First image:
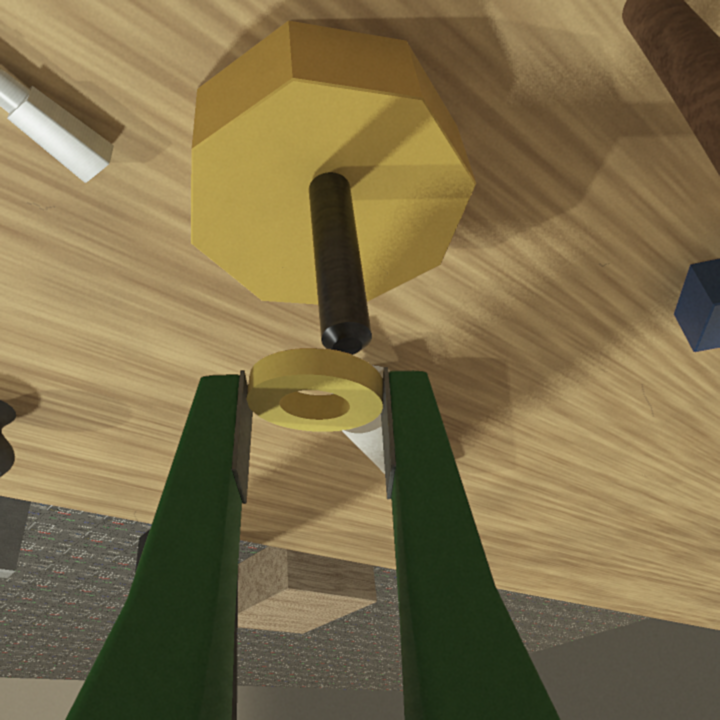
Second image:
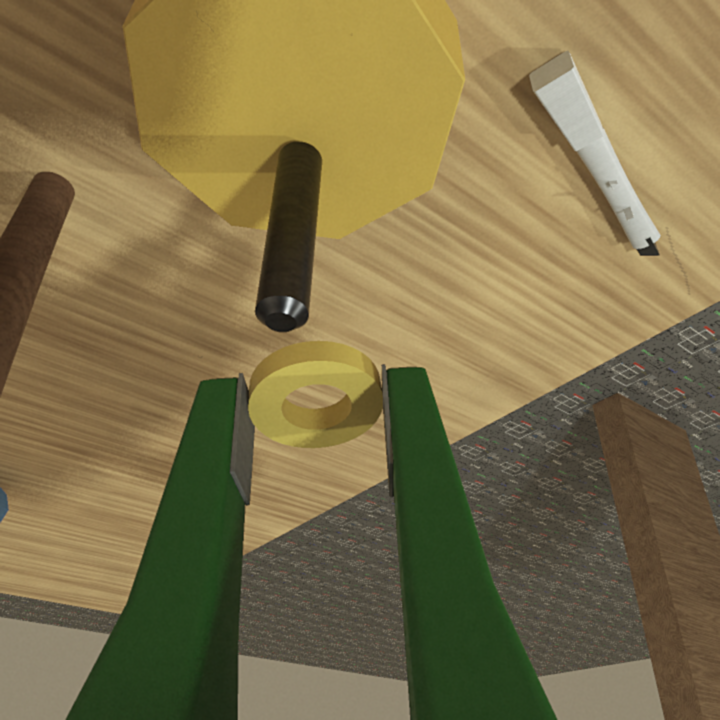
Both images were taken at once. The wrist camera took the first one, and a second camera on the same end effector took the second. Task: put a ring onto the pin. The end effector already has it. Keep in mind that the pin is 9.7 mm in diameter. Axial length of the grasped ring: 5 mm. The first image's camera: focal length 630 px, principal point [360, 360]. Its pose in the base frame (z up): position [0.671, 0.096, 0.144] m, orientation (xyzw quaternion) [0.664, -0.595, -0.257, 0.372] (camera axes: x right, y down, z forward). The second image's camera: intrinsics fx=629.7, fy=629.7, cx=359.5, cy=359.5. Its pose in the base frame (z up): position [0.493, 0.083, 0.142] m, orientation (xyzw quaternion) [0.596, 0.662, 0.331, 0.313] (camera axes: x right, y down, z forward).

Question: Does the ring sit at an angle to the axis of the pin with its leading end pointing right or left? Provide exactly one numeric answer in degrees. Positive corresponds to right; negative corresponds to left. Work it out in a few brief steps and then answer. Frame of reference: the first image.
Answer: Leading end at [316, 380]
10 mm back along its center line: [312, 435]
If it were straight, that would be at [320, 431]
The difference has a component of 8.1 px left
At about 6.21 px/mm, that's 8.1 / 6.21 = 1.3 mm
Its tail end leans asin(1.3 / 10) = 7° that way, so its leading end points right
Final answer: 7

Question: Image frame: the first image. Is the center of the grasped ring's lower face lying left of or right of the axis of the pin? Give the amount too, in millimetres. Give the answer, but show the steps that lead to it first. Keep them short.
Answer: Leading end at [316, 380], pin at [347, 346]
Gap along the axis ≈ 10.4 mm
Pushed straight on, it lands at [313, 332]
Its miss has a component of 33.1 px left
Scale that way ≈ 5.47 px/mm
Offset = 33.1 / 5.47 = 6.1 mm
Final answer: Left, 6.1 mm

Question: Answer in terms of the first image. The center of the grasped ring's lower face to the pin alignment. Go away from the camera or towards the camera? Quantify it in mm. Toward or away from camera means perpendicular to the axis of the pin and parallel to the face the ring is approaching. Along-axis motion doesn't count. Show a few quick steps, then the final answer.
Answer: The first image: leading end at [316, 380], pin at [347, 346]
The second image: leading end at [315, 386], pin at [280, 322]
Let g be the gap along the axis, d the offset away from the first image's camera, and s the offset to the right in the first image
s ≈ -6.1 mm
In the first image it looks 5.0 mm out along the axis: 0.79 g + 0.61 d + 0.02 s = 5.0
In the second image it looks 10.2 mm out along the axis: 0.78 g - 0.6 d + 0.16 s = 10.2
Solving: g = 10.4 mm, d = -5.1 mm
Final answer: Away, 5.1 mm

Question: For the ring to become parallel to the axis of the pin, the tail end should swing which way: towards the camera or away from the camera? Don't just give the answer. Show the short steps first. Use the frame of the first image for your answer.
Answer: Leading end at [316, 380]
10 mm back along its center line: [312, 435]
If it were straight, that would be at [320, 431]
The difference has a component of 4.1 px away from the camera
At about 3.13 px/mm, that's 4.1 / 3.13 = 1.3 mm
Its tail end leans asin(1.3 / 10) = 7° that way, so its leading end points towards the camera
Final answer: Towards
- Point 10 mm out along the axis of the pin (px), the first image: [352, 391]
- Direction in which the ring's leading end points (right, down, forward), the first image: [0.03, -0.88, 0.48]
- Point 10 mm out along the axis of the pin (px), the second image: [275, 369]
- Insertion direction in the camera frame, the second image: [0.02, -0.81, 0.59]
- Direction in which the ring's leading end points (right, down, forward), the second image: [-0.10, -0.72, 0.69]
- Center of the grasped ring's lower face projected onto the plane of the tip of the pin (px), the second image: [318, 338]

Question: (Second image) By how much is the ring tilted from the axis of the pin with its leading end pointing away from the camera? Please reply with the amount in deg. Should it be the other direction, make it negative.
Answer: 9

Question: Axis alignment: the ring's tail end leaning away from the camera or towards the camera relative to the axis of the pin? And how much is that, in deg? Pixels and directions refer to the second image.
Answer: Towards, 9 degrees
